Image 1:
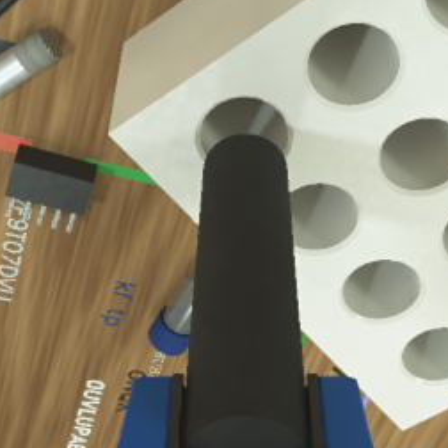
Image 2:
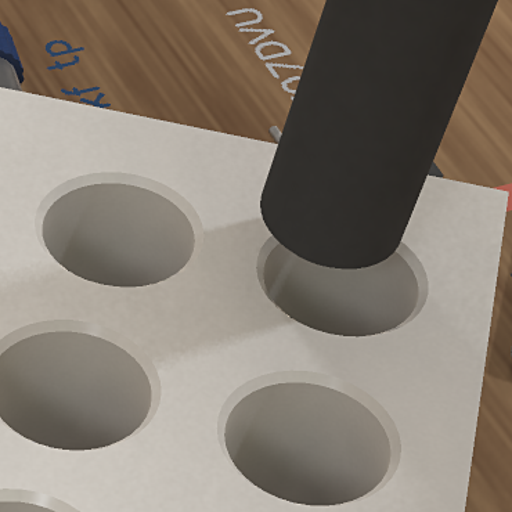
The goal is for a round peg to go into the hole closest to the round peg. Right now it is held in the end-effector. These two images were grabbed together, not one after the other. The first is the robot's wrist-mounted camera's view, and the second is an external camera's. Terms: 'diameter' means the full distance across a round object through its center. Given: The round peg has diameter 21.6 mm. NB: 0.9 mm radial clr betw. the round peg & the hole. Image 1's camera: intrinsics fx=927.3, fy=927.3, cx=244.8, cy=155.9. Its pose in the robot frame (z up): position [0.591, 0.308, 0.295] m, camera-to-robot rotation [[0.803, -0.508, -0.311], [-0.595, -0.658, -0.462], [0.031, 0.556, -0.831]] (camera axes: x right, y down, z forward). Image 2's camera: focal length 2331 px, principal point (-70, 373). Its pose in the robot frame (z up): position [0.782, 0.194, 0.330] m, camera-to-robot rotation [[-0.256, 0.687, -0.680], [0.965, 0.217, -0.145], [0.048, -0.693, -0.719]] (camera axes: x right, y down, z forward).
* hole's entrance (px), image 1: (244, 138)
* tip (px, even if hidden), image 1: (245, 167)
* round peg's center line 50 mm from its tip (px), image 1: (245, 283)
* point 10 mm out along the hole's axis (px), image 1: (245, 159)
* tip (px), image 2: (328, 225)
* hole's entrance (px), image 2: (342, 275)
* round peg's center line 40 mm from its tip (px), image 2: (403, 20)
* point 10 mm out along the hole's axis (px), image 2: (354, 226)
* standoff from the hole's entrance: 7 mm
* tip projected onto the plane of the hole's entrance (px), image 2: (320, 259)
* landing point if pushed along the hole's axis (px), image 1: (244, 152)

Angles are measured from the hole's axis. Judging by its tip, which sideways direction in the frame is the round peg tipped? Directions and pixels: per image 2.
Left

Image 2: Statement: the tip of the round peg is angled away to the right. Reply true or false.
false

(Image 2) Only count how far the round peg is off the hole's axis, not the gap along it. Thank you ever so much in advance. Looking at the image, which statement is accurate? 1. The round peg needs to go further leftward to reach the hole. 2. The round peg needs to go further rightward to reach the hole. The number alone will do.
2

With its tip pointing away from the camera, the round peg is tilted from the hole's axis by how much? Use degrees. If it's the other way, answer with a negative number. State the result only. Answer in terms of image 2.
2

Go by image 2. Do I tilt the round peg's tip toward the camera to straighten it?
Yes.

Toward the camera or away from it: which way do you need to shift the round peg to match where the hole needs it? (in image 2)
Toward

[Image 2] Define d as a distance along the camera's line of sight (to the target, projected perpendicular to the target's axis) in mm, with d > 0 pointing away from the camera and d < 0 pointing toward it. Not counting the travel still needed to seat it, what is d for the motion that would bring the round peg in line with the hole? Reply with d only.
-3

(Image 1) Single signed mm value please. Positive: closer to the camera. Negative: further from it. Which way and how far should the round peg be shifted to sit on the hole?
5
